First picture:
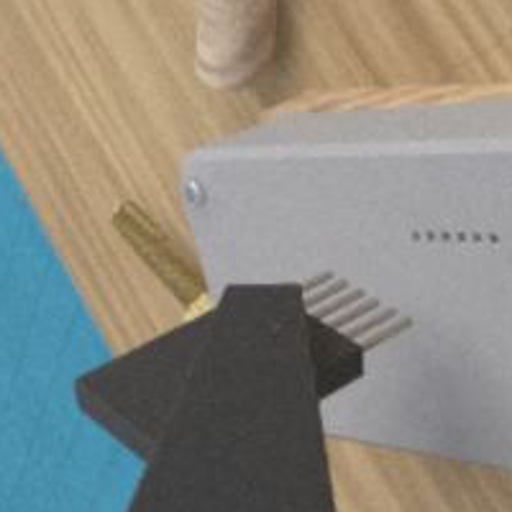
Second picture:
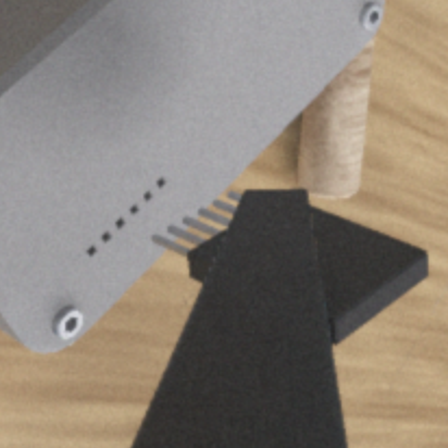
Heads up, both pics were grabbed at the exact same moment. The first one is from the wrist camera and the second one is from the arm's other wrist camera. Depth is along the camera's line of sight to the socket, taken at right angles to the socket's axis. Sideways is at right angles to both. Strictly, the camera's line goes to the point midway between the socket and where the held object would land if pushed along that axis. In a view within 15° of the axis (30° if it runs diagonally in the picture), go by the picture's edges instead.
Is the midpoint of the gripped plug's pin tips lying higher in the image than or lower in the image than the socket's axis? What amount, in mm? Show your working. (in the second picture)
Tip at (192, 215), socket at (127, 216)
Gap along the axis ≈ 10.7 mm
Pushed straight in, it lands at (136, 186)
Its miss has a component of 30.3 px toward the top of the picture
Scale that way ≈ 7.89 px/mm
Offset = 30.3 / 7.89 = 3.8 mm
Answer: higher, 3.8 mm

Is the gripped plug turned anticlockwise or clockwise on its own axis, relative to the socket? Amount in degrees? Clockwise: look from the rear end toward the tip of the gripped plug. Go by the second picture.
clockwise, 21°
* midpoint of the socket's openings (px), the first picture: (453, 238)
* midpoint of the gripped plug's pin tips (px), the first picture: (369, 296)
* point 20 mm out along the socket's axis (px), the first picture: (313, 308)
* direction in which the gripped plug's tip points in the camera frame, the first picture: [0.72, -0.34, 0.60]
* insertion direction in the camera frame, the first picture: [0.70, -0.30, 0.64]
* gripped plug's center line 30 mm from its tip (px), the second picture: (377, 293)
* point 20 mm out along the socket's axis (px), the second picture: (234, 273)
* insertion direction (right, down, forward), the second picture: [-0.78, -0.28, 0.56]
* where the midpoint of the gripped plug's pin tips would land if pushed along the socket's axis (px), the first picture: (440, 260)
